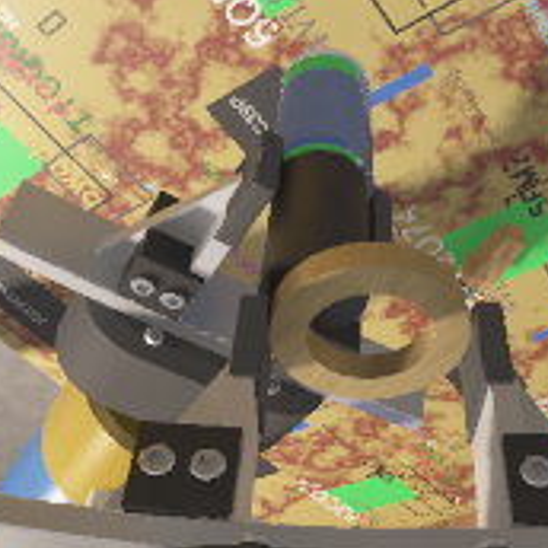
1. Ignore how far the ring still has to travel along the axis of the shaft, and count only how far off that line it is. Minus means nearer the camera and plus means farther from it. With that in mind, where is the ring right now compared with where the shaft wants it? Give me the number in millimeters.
+5.1 mm
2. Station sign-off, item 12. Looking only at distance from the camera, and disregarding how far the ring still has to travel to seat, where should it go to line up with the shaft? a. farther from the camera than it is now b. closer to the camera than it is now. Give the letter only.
b
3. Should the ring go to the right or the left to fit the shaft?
It should go to the left.
